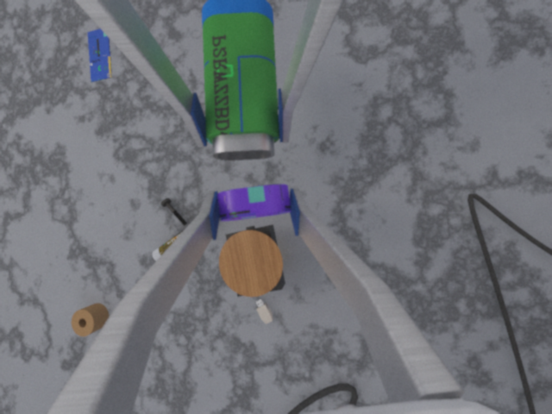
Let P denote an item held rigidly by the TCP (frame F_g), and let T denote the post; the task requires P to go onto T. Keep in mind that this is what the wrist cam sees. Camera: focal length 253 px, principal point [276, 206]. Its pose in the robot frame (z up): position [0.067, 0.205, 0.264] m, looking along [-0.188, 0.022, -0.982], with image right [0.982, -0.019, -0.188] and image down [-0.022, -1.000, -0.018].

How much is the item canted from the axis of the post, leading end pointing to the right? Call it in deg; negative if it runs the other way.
-5
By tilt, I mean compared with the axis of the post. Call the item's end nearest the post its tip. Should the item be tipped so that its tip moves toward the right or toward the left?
Its tip should move toward the right.
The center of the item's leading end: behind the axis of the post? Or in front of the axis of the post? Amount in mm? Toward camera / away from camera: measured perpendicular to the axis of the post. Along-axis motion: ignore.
Hard to tell from this view: probably between 9.0 mm in front and 1.0 mm behind. A closer look or another angle would help.
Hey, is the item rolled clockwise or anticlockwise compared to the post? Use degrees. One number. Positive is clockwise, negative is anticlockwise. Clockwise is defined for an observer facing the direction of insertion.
5
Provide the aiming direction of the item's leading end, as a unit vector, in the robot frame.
[-0.13, 0.99, -0.05]
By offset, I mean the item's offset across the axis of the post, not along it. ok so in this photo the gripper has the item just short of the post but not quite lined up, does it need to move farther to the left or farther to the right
farther to the left
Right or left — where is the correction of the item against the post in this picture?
Left
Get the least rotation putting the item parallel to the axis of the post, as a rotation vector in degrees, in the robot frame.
[0, 0, -5]
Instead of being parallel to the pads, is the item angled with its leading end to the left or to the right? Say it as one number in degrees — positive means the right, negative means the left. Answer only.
-5
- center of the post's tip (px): [244, 155]
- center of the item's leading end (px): [253, 190]
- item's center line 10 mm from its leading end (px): [255, 205]
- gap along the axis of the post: 23.7 mm
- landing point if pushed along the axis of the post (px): [251, 154]
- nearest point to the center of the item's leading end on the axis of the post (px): [245, 191]
